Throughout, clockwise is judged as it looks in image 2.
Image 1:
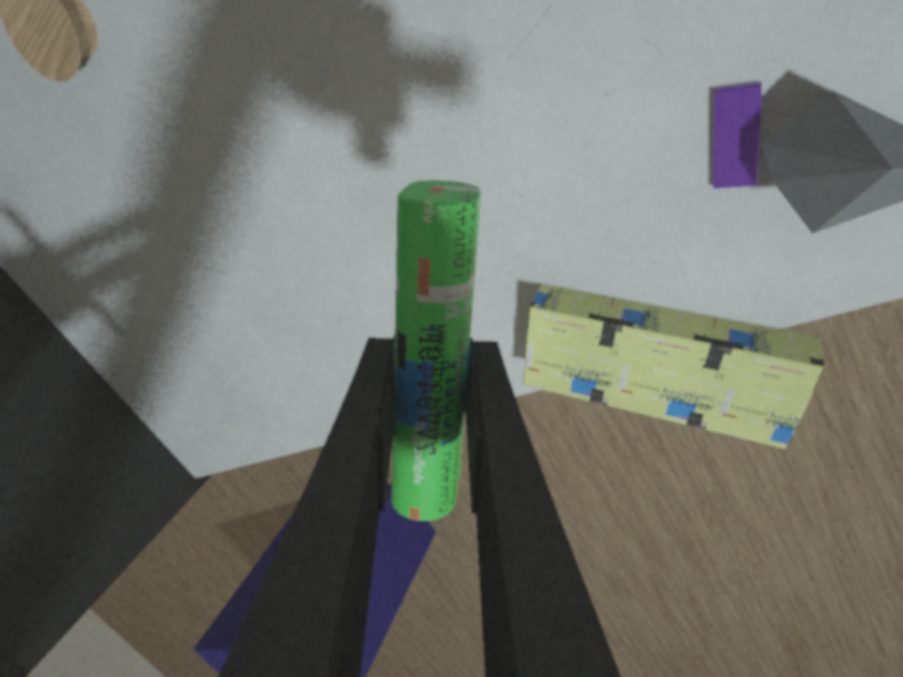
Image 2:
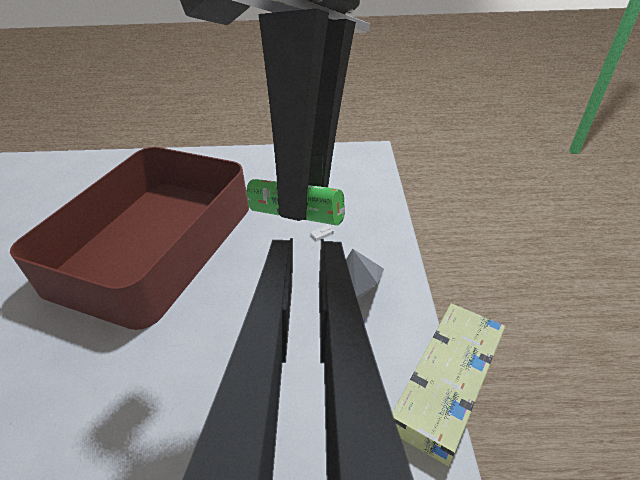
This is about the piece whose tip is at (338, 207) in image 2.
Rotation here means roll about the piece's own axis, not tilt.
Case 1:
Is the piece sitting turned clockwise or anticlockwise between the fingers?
Anticlockwise
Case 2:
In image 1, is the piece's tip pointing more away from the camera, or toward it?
Away
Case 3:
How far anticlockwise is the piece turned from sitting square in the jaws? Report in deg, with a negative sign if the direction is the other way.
8
